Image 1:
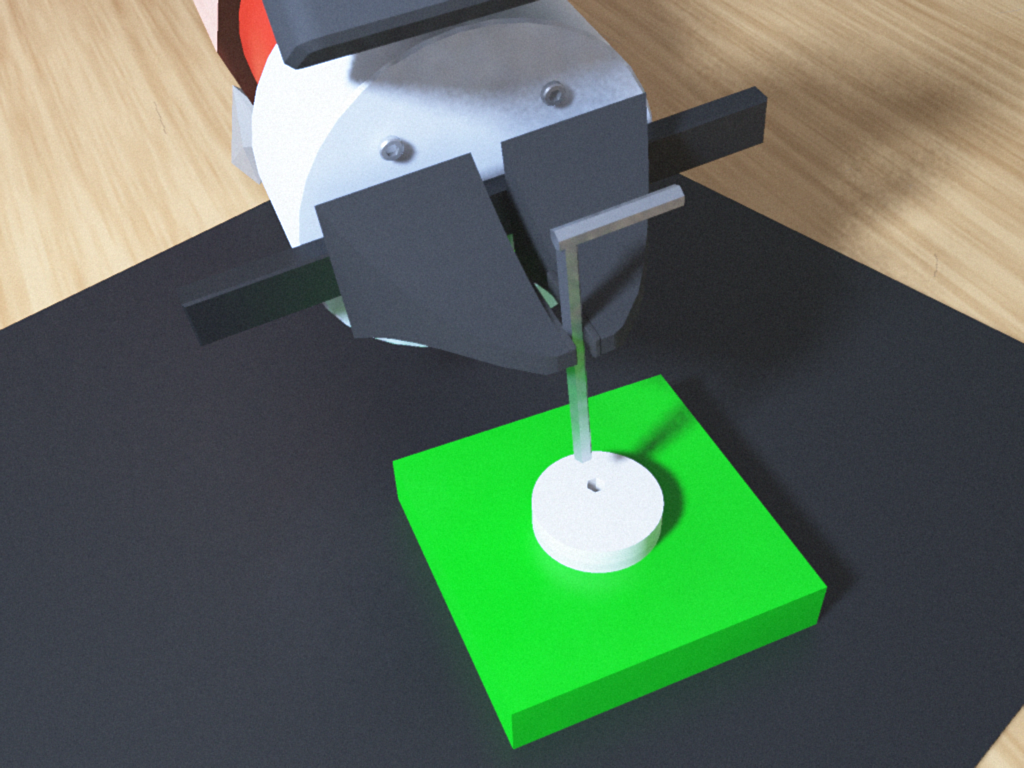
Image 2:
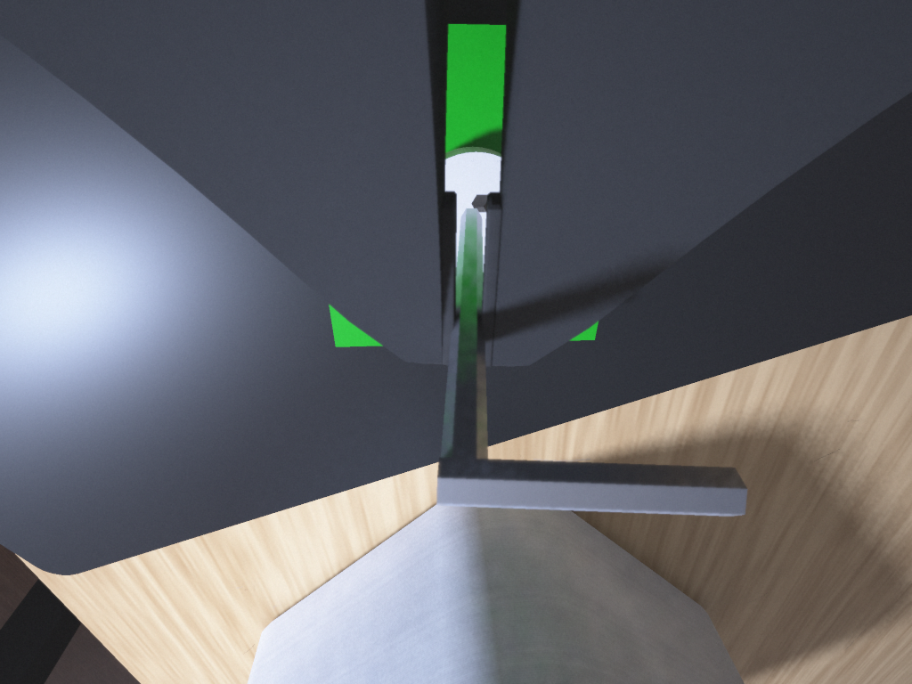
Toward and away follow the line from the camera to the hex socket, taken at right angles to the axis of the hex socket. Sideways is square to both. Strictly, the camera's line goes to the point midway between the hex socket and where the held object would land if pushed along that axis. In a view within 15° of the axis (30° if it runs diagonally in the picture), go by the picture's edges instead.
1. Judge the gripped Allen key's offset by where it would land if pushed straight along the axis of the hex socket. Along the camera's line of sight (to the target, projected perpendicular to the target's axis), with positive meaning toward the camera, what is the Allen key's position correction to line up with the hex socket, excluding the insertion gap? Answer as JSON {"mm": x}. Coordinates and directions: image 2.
{"mm": -1}
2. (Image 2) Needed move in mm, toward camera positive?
-1 mm
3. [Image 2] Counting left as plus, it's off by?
3 mm
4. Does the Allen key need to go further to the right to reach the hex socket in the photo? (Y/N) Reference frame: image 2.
Y
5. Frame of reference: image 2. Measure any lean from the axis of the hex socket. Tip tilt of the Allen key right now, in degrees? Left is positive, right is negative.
-6.8°
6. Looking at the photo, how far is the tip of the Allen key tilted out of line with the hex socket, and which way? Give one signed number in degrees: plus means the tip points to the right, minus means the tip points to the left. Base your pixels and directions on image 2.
6.8°
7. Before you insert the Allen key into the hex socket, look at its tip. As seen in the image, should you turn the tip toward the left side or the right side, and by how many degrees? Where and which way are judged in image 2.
The left side, 6.8 degrees
